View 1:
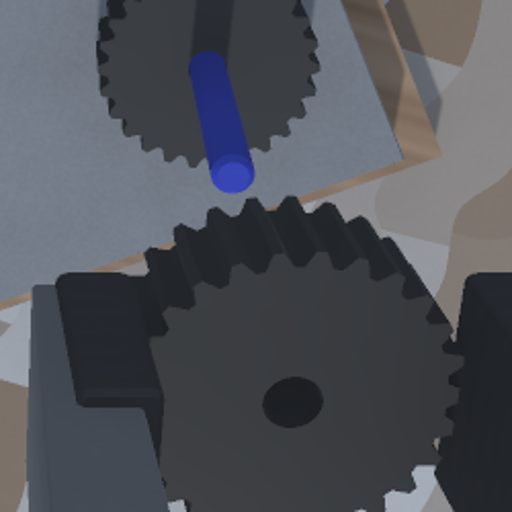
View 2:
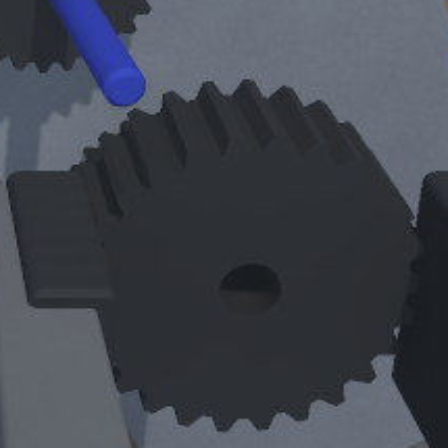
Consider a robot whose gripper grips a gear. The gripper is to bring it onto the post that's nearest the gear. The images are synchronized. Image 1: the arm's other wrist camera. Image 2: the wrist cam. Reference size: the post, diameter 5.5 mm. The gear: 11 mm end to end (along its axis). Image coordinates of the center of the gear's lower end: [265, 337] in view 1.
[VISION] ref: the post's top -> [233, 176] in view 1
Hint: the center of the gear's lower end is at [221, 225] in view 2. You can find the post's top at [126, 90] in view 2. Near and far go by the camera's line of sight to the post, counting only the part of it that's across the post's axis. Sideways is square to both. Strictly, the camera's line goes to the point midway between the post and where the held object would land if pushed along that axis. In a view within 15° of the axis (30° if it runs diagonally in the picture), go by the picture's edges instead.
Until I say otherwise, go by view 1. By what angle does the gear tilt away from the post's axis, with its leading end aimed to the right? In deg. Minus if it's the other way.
-6.0

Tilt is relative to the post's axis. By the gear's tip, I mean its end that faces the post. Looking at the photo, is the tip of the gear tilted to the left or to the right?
To the left.

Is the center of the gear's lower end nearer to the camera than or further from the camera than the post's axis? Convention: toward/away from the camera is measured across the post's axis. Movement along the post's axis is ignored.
further

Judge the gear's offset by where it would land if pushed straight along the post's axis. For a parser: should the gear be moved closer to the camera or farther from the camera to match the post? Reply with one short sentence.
It should be moved closer to the camera.

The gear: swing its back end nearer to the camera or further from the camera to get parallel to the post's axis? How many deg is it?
2.4 degrees nearer

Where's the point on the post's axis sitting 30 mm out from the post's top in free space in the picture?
[263, 303]

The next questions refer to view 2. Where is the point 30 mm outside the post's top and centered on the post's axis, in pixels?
[209, 227]

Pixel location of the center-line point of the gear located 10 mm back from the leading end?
[247, 283]

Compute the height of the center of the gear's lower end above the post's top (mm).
33

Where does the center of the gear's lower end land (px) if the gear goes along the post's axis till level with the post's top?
[127, 74]

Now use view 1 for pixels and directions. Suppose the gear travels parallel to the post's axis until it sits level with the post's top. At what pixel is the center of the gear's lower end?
[231, 193]

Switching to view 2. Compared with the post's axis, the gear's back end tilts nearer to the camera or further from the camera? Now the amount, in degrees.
3.9 degrees nearer

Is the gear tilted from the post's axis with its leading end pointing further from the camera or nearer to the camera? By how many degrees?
3.9 degrees further
